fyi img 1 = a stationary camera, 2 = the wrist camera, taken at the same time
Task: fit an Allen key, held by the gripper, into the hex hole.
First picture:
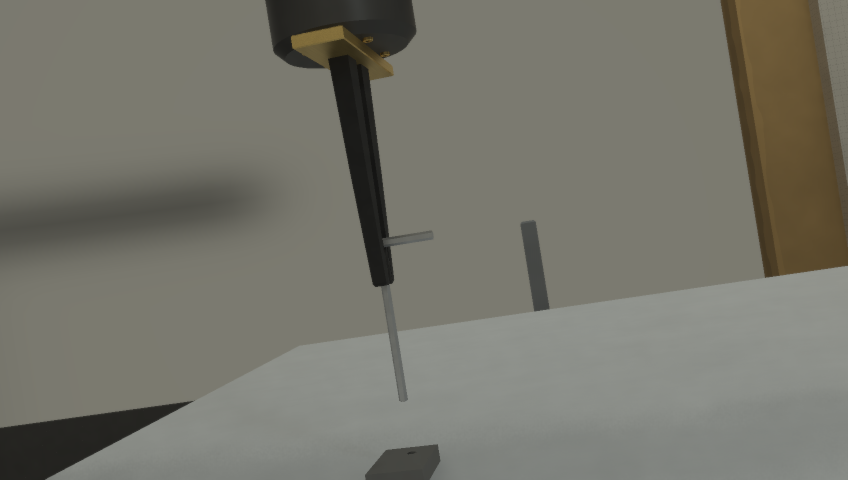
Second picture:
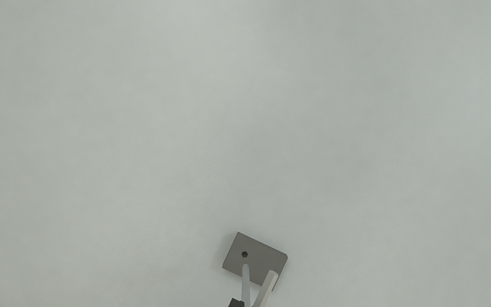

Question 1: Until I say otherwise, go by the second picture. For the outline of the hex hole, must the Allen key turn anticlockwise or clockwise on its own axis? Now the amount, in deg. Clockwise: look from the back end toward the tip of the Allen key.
Can't tell exactly from this view: somewhere between 23° clockwise and 15° anticlockwise. A closer look or another angle would help.
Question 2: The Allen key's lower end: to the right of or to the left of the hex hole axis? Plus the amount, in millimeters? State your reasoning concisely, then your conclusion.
Tip at [245, 266], hex hole at [244, 254]
Gap along the axis ≈ 26.0 mm
Pushed straight in, it lands at [245, 254]
Its miss has a component of 1.0 px to the right
Scale that way ≈ 1.37 px/mm
Offset = 1.0 / 1.37 = 0.7 mm
Answer: Right, 0.7 mm
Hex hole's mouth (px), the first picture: [411, 452]
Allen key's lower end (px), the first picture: [403, 400]
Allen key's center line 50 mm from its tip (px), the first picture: [387, 300]
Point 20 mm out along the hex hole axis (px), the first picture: [405, 412]
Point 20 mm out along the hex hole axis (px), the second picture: [244, 263]
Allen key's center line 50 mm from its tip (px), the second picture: [245, 301]
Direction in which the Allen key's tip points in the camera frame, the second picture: [0.00, 0.00, 1.00]
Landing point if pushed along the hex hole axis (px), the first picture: [412, 453]
